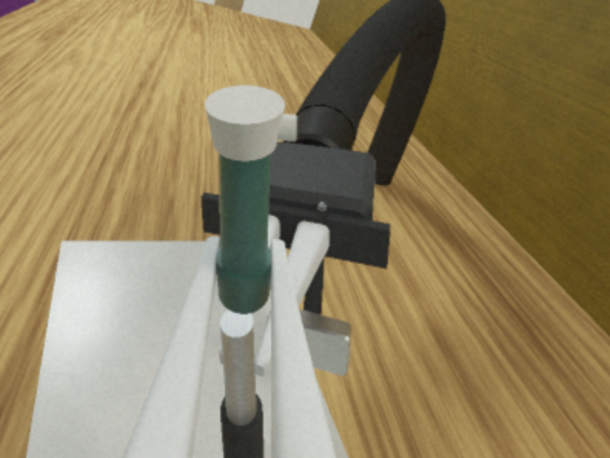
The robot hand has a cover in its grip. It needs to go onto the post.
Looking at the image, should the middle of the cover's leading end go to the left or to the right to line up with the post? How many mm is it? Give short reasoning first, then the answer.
Leading end at [243, 290], post at [236, 321]
Gap along the axis ≈ 14.3 mm
Pushed straight on, it lands at [245, 322]
Its miss has a component of 8.4 px to the right
Scale that way ≈ 2.91 px/mm
Offset = 8.4 / 2.91 = 2.9 mm
Final answer: 2.9 mm left

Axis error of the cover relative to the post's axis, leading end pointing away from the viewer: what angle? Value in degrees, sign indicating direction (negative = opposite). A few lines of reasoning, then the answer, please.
If it were straight, the cover would be seen about 43° from end-on
It's seen about 38° from end-on
Its rear end leans 43 - 38 = 5° toward the viewer, so its leading end points away from the viewer
Final answer: 5
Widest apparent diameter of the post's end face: 33 px
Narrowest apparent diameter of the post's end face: 30 px
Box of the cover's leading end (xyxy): [217, 268, 269, 315]
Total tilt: 6°
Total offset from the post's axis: 2.9 mm
